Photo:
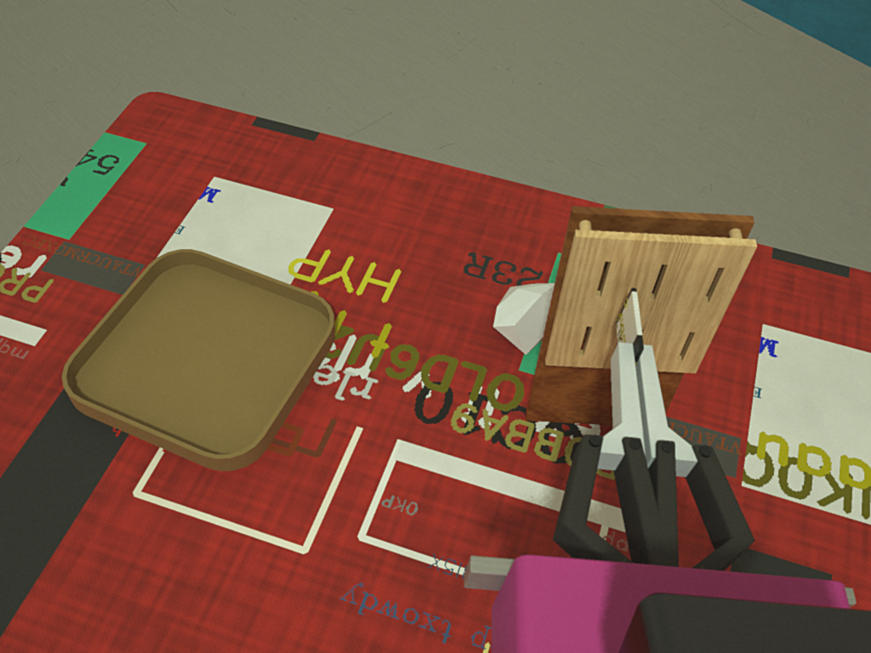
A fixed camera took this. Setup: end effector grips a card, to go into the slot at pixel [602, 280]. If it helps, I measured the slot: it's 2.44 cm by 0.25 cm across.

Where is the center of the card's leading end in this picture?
[625, 305]
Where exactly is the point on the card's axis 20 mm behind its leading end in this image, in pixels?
[630, 342]
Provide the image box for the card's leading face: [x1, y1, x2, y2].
[615, 287, 636, 322]
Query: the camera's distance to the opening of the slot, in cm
39.3 cm
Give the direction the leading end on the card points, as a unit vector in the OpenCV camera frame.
[0.04, -0.80, 0.60]
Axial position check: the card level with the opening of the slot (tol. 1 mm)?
No
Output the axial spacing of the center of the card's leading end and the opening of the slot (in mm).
12.7 mm
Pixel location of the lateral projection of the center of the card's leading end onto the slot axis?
[605, 302]
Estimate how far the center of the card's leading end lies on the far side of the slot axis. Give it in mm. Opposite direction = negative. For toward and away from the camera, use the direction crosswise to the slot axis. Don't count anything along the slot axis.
+3.4
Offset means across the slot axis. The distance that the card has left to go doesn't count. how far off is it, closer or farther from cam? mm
farther, 3.4 mm
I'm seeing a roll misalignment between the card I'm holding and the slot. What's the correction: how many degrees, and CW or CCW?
5° CCW
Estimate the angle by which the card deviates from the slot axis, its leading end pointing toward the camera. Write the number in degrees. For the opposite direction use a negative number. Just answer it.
0
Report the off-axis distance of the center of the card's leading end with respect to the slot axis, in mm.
9.2 mm
